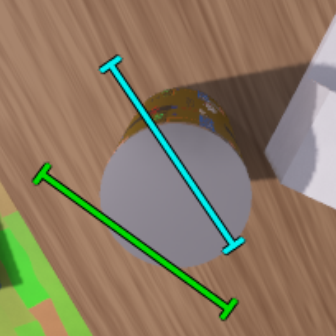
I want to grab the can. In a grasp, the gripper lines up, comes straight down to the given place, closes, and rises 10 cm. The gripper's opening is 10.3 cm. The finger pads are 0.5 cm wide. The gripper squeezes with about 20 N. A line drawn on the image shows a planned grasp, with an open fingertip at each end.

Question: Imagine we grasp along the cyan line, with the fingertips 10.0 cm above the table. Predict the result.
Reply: It's held firmly, and lifts cleanly.
